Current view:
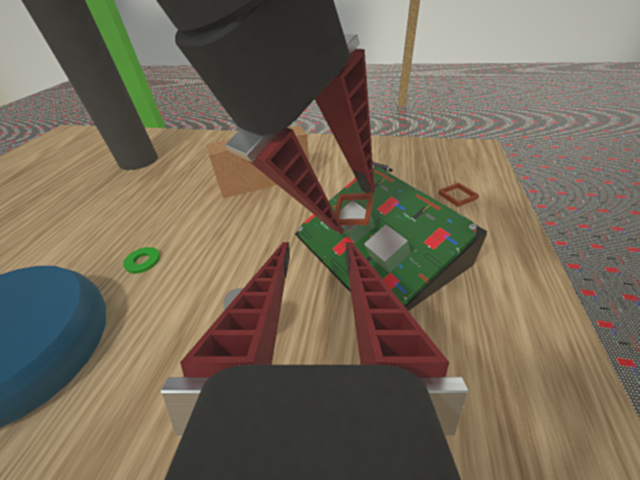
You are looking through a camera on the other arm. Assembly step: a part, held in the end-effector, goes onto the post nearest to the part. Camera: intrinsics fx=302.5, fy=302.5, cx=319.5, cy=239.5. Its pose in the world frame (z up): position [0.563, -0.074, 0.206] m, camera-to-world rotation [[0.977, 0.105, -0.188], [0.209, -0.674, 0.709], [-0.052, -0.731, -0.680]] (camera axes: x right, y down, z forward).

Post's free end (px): (351, 215)
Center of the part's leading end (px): (353, 211)
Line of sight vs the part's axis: 42.0 degrees
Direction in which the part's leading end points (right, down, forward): [0.32, 0.55, 0.77]
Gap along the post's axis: 1.7 mm
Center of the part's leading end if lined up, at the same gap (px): (350, 214)
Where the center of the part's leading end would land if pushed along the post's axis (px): (354, 212)
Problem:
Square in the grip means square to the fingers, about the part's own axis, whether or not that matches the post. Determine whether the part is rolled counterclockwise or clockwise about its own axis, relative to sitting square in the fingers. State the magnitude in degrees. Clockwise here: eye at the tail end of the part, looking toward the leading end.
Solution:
Counterclockwise, 29.0 degrees
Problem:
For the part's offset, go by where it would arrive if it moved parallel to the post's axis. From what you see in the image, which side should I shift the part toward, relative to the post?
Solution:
The left
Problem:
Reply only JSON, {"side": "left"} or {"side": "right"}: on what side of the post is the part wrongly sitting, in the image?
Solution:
{"side": "right"}
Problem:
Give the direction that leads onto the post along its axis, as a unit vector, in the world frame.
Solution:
[0.26, 0.27, -0.93]
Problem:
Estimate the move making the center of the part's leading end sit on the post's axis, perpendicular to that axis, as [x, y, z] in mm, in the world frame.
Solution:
[-2.6, -2.9, -1.5]
